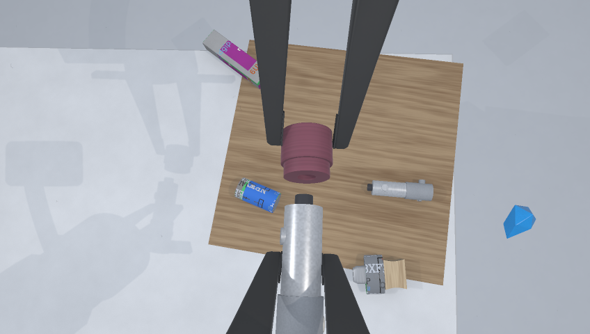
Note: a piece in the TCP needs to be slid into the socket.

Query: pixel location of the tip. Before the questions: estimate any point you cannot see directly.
(304, 195)

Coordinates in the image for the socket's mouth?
(306, 177)

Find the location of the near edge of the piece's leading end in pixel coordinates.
(304, 193)

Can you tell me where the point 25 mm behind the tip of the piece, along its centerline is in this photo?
(302, 250)

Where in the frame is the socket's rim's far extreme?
(306, 180)

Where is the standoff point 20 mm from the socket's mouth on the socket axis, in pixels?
(306, 217)

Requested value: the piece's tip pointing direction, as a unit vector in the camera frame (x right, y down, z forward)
[0.04, -0.96, 0.28]

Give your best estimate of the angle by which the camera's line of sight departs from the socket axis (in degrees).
74

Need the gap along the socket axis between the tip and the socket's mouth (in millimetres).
11.6

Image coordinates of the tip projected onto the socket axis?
(306, 200)

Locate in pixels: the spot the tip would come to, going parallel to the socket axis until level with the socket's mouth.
(304, 171)

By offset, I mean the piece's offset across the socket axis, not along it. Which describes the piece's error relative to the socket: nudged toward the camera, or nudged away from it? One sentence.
It's nudged toward the camera.

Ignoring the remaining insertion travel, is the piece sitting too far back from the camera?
No.

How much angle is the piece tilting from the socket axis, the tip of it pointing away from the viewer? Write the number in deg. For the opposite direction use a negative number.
-2

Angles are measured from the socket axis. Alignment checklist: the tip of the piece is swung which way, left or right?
right

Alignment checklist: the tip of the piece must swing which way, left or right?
left
